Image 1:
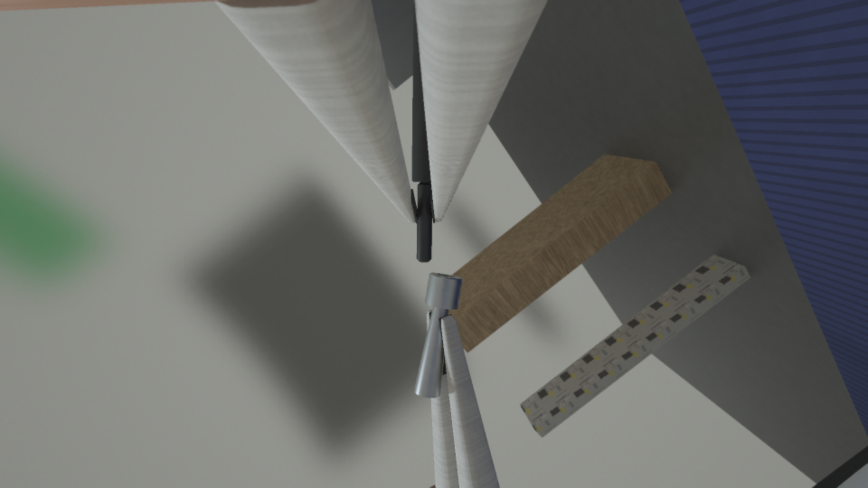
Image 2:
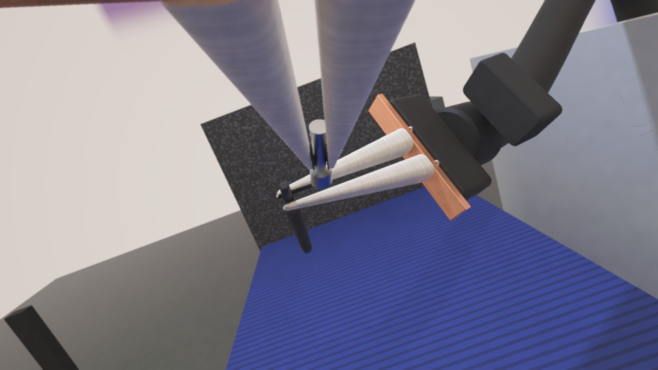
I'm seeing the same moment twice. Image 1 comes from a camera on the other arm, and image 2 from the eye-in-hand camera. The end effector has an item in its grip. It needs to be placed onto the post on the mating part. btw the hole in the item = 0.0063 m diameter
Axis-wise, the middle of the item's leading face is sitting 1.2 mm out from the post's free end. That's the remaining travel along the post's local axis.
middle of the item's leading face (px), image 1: (446, 275)
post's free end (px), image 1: (424, 261)
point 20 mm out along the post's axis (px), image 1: (423, 311)
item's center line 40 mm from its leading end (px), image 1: (427, 390)
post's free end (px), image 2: (283, 185)
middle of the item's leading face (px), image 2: (321, 180)
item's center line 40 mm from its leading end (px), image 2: (319, 128)
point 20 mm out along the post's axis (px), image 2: (277, 168)
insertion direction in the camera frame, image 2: [0.03, 0.42, 0.91]
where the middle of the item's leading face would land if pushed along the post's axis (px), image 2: (321, 181)
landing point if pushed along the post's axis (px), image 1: (446, 272)
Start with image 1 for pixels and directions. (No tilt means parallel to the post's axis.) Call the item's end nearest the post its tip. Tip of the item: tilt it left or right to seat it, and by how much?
Left by 8°
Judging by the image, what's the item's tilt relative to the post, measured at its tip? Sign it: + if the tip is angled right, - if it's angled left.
8°
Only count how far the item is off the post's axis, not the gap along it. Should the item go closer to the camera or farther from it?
Farther
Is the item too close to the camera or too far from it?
Too close
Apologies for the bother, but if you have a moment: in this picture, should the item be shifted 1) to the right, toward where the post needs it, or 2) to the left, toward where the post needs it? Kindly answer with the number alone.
2
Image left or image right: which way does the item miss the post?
Image right
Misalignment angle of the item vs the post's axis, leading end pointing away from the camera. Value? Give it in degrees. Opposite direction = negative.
6
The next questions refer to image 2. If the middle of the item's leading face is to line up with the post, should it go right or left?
left
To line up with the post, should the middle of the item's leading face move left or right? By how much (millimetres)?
left, 20.6 mm
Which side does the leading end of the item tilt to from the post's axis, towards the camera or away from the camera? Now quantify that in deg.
towards, 10°
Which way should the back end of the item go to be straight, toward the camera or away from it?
Toward the camera, by 10°.
